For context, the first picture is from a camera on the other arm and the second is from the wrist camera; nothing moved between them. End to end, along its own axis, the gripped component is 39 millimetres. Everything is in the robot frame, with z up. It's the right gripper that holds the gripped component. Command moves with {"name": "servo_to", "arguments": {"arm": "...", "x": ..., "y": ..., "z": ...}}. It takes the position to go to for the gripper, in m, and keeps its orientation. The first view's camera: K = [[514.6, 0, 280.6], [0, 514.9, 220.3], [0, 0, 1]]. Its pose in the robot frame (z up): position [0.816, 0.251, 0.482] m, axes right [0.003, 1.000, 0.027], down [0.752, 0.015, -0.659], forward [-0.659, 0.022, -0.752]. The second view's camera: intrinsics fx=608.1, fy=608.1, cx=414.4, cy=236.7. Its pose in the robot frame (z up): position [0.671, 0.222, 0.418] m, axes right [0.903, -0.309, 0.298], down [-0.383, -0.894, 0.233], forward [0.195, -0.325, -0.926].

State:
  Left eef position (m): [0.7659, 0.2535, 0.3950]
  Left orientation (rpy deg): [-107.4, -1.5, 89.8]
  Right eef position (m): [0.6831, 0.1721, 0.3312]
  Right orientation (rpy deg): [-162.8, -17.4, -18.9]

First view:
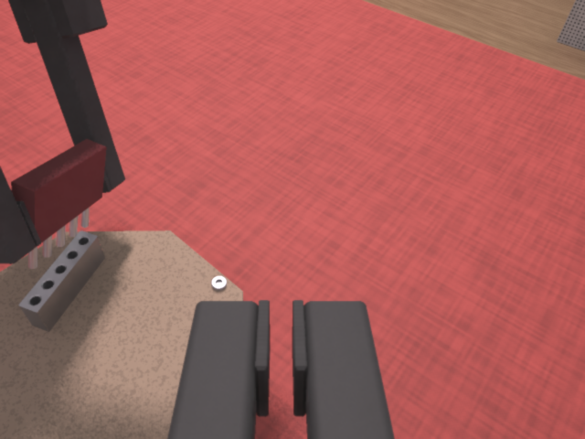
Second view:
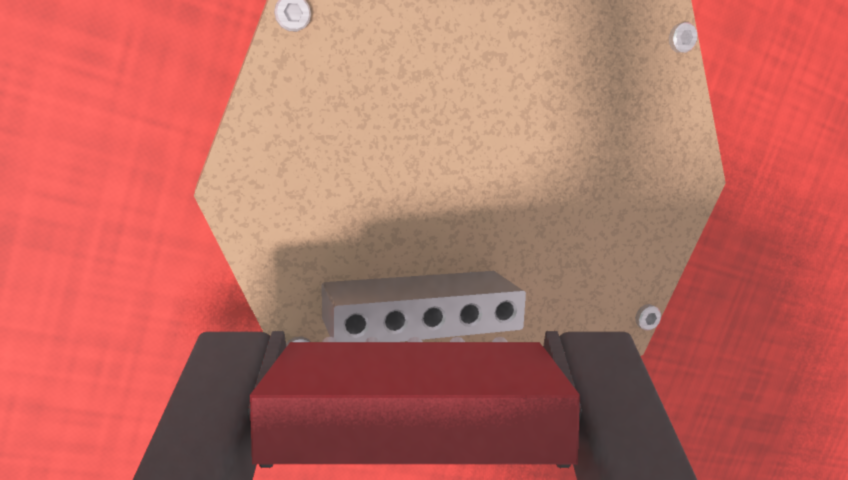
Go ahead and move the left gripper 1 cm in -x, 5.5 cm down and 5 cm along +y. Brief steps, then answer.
Now at [0.7659, 0.2535, 0.3950]
Move by [-0.0100, 0.0500, -0.0550]
x: 0.7659 - 0.0100 = 0.7559
y: 0.2535 + 0.0500 = 0.3035
z: 0.3950 - 0.0550 = 0.3400
Final answer: {"name": "servo_to", "arguments": {"arm": "left", "x": 0.7559, "y": 0.3035, "z": 0.3400}}
